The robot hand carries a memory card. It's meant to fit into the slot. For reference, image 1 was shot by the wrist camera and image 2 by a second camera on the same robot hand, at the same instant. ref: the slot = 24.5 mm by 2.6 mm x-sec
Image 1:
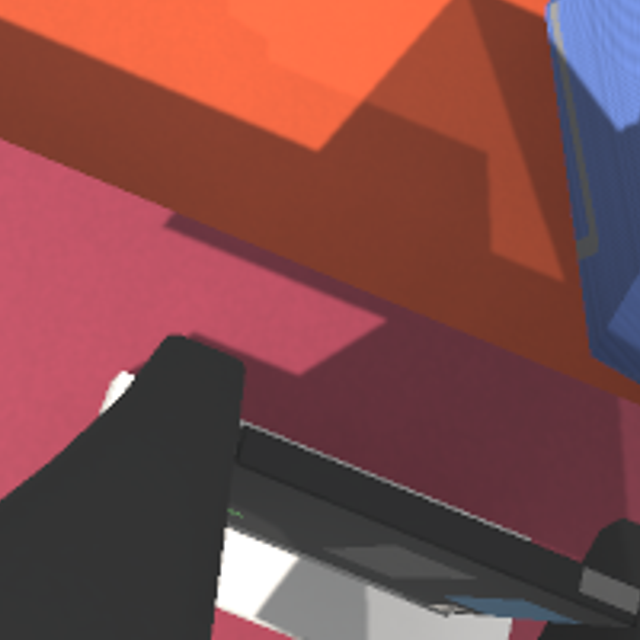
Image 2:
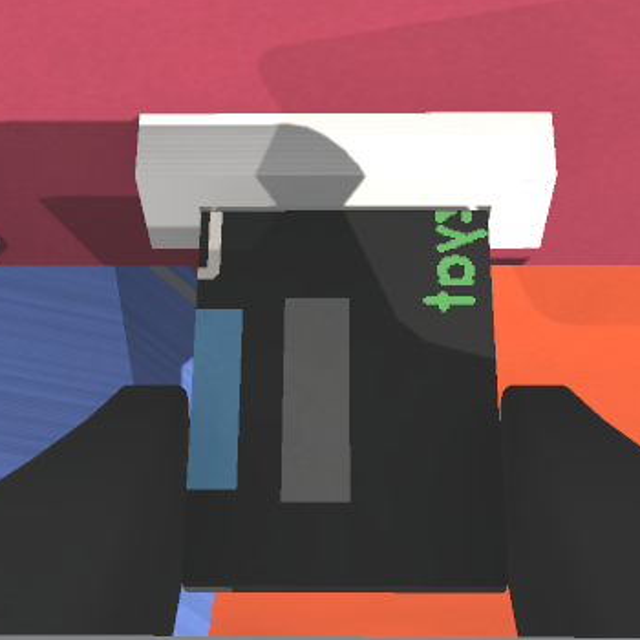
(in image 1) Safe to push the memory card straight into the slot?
Yes. It's lined up and straight, so slide it straight in.
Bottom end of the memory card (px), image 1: [304, 537]
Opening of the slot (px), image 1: [302, 538]
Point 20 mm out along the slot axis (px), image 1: [377, 532]
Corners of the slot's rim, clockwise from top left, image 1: [157, 458], [457, 581], [448, 618], [144, 494]
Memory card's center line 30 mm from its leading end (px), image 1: [430, 527]
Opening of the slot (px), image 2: [345, 213]
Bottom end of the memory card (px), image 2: [344, 215]
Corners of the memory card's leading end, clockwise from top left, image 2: [201, 209], [487, 209], [485, 221], [203, 222]
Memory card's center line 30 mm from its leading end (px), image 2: [344, 563]
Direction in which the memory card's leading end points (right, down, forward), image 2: [0.01, -0.88, 0.48]
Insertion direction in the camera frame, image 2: [0.01, -0.88, 0.48]
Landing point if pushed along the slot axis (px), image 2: [344, 214]
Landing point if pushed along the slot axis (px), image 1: [303, 537]
